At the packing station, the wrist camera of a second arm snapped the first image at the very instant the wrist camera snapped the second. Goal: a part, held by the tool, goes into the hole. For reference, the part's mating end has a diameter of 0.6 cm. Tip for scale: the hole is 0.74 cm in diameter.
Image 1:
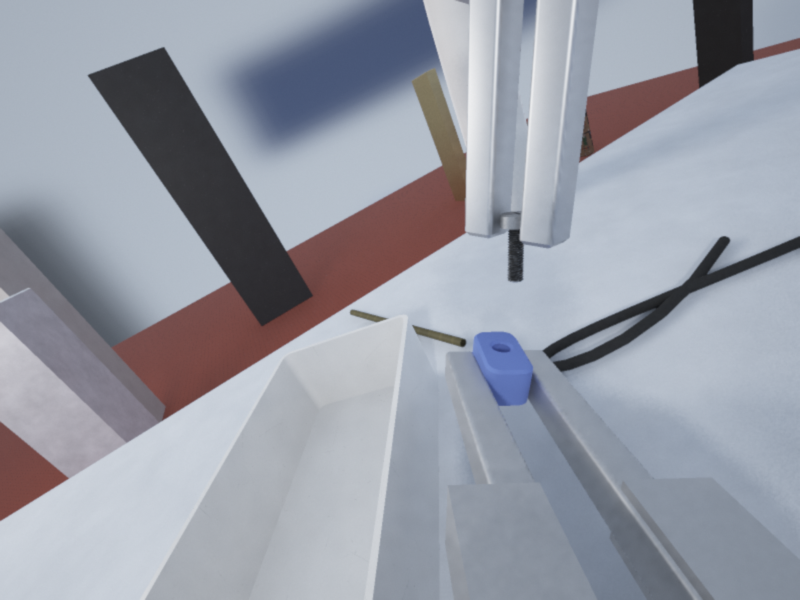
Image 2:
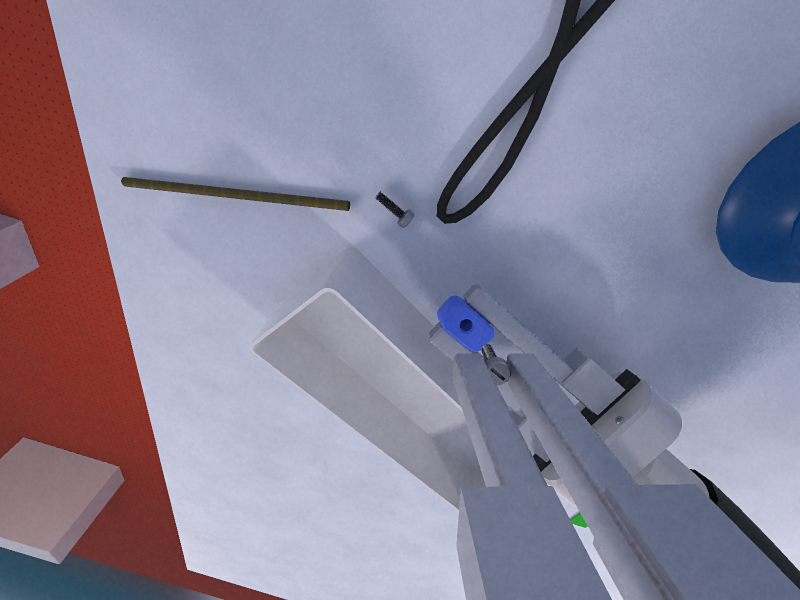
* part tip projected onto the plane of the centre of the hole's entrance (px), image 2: (470, 325)
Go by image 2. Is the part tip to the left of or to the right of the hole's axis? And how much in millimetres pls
right, 2.1 mm
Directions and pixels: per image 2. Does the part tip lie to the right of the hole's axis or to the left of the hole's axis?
right
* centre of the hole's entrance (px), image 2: (466, 325)
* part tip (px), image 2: (487, 349)
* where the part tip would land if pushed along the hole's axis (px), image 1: (505, 348)
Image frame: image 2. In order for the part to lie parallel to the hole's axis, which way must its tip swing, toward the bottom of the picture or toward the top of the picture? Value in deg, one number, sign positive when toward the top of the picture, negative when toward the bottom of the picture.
1
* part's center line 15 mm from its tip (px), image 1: (516, 240)
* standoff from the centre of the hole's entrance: 30.1 mm
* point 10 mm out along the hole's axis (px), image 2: (471, 332)
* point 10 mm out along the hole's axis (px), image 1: (504, 324)
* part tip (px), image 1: (515, 280)
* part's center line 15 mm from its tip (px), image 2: (493, 363)
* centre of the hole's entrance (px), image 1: (501, 346)
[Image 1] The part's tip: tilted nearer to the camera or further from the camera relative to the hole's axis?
nearer
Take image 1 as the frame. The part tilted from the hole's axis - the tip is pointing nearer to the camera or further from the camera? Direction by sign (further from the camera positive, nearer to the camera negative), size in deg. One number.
-4
